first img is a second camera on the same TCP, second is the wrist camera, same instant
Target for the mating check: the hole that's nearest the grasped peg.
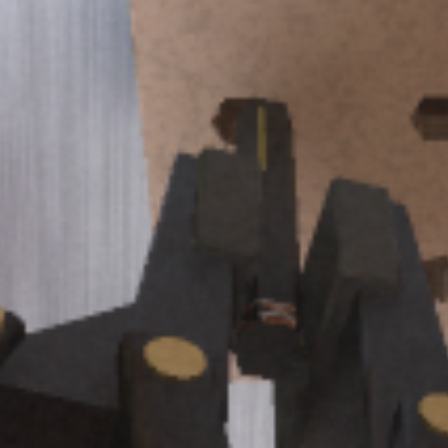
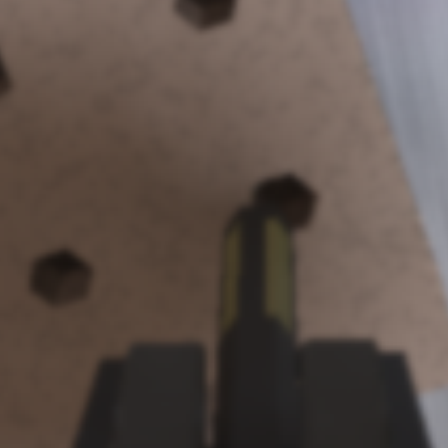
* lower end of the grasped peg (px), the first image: x=264, y=122
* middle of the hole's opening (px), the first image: x=241, y=123
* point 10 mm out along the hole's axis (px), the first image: x=236, y=164
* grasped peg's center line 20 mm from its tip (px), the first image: x=265, y=204
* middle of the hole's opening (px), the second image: x=283, y=205
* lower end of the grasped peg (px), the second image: x=258, y=231
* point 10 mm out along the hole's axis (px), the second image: x=287, y=256
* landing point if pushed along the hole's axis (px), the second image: x=258, y=222
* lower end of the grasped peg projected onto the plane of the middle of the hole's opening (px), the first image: x=265, y=115
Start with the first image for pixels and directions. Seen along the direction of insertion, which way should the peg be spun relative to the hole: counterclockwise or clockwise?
It should be spun counterclockwise.
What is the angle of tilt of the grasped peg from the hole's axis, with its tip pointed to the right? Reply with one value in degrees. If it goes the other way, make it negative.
-2
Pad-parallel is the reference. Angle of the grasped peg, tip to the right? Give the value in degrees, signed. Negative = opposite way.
0
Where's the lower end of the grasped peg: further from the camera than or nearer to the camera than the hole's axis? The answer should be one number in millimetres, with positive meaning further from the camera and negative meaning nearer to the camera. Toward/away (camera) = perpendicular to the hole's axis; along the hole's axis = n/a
-1.3
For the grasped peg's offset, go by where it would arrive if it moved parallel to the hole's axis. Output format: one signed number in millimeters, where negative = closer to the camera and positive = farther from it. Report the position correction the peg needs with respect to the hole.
1.3
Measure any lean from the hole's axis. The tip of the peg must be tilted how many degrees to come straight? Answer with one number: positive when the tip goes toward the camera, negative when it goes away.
+3°
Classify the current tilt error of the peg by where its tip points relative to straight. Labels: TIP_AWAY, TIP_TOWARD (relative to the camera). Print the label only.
TIP_AWAY
